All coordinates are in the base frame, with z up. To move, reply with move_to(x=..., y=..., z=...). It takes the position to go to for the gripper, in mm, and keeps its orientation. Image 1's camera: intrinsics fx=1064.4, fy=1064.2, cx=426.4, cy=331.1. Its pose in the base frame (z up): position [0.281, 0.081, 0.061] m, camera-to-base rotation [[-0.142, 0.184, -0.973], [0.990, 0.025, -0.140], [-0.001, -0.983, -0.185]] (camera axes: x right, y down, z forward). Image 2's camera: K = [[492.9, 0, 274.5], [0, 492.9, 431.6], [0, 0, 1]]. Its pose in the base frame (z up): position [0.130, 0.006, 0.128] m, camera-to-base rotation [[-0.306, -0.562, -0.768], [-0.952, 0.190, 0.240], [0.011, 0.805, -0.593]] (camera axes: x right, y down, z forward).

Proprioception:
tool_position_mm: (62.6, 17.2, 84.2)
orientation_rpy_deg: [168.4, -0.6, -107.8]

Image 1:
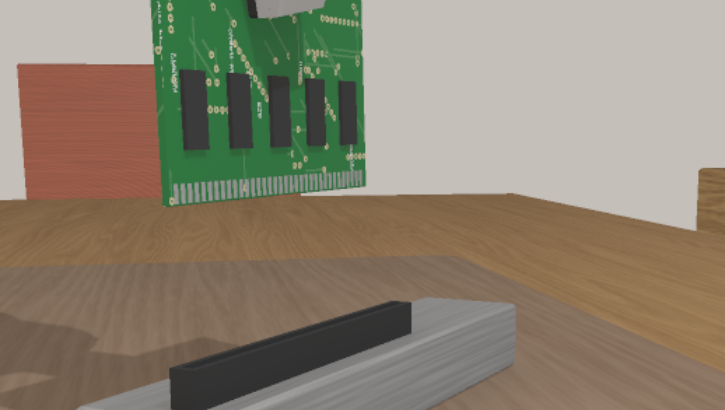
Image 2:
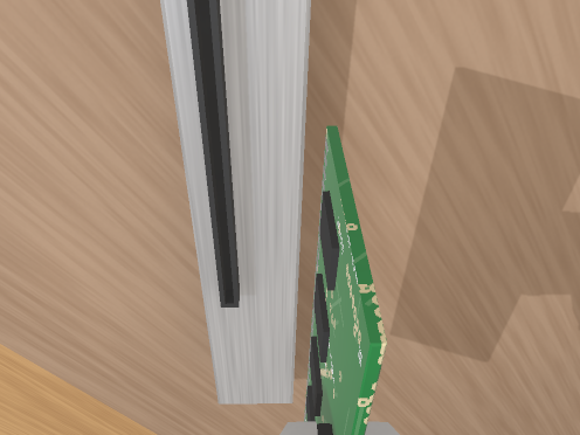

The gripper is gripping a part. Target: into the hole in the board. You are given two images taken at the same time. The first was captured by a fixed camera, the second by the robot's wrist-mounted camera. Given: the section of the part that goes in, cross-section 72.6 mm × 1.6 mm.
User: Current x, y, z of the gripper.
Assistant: (62.6, 17.2, 84.2)
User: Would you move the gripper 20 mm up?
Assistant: move_to(x=62.6, y=17.2, z=104.2)
